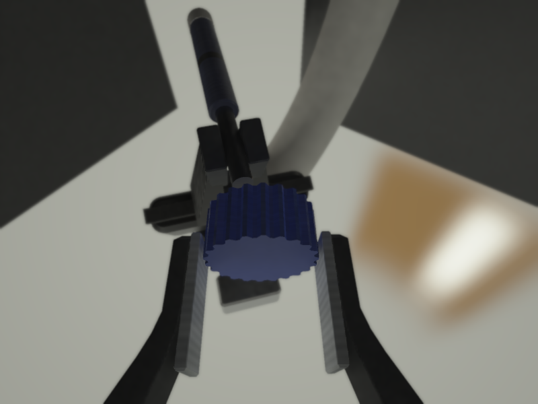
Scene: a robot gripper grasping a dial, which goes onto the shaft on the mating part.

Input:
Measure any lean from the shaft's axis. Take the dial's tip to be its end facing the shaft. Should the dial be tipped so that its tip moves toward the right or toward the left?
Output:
Its tip should move toward the left.

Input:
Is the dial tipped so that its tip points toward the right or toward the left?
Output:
Its tip points toward the right.

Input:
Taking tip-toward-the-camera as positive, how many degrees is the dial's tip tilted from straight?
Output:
-2 degrees

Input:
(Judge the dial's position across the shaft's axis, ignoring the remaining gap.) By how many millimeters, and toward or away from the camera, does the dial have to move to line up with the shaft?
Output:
0.9 mm away from the camera.

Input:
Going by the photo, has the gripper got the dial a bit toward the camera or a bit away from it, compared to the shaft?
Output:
A bit toward the camera, 0.9 mm.

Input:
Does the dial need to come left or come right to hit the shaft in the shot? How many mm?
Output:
Left, 2.7 mm
